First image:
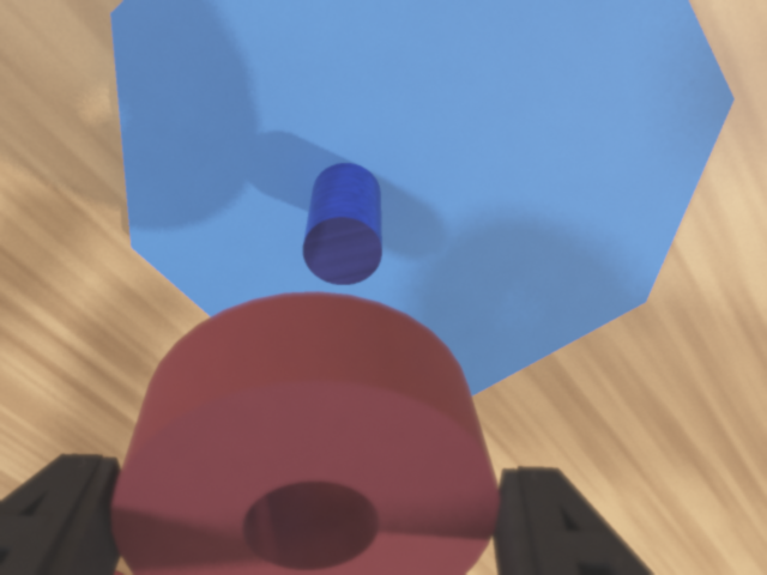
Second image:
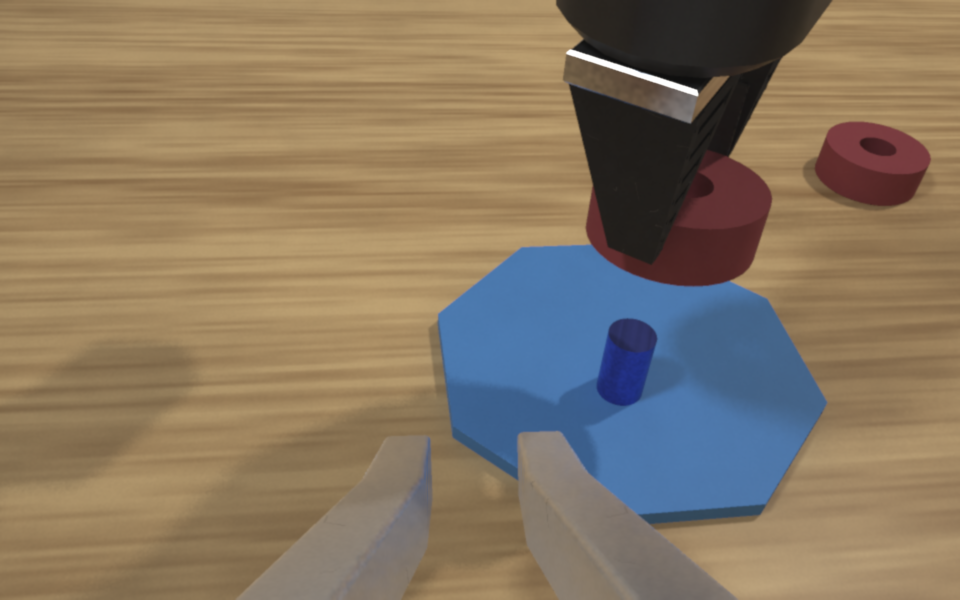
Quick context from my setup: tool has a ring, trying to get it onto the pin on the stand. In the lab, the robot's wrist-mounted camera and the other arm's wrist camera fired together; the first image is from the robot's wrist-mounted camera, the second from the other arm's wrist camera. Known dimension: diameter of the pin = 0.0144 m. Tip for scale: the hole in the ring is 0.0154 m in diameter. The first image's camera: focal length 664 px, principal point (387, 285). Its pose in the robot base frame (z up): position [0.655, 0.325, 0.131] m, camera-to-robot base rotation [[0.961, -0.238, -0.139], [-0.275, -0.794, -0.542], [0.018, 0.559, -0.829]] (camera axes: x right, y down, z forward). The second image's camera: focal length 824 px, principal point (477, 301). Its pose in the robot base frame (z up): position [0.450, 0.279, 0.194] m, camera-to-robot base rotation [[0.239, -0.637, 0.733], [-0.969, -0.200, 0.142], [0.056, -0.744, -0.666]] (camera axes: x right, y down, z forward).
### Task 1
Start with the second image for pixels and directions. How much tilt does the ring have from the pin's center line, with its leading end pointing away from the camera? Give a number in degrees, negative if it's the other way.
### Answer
-5
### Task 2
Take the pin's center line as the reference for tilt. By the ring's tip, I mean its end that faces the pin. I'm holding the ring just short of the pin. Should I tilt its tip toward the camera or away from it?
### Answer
Away from the camera.
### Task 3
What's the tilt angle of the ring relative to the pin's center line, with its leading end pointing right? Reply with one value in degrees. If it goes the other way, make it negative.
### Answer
+1
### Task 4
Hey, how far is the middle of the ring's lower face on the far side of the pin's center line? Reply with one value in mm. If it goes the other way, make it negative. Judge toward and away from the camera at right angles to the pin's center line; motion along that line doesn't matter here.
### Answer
-3.4
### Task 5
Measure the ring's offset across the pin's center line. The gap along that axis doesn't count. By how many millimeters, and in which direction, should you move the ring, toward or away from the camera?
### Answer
3.4 mm away from the camera
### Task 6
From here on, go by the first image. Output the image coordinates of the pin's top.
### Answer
(342, 252)
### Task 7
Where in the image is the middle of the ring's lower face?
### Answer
(311, 426)
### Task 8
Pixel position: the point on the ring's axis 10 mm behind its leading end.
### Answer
(311, 484)
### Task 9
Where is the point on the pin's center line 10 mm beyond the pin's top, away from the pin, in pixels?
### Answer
(340, 283)
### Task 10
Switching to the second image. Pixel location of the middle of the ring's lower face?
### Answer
(668, 237)
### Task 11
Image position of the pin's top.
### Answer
(632, 334)
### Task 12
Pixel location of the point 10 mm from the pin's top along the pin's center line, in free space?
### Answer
(639, 309)
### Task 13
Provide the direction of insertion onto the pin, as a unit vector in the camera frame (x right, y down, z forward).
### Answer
[-0.06, 0.74, 0.67]
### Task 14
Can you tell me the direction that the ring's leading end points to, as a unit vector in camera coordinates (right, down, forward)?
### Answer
[-0.07, 0.80, 0.60]
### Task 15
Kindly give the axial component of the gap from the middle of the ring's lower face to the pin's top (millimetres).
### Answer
39.0
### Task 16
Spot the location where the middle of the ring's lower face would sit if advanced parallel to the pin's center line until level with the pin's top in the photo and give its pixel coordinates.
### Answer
(640, 345)
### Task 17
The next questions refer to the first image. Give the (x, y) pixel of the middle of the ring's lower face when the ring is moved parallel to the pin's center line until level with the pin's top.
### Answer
(328, 268)
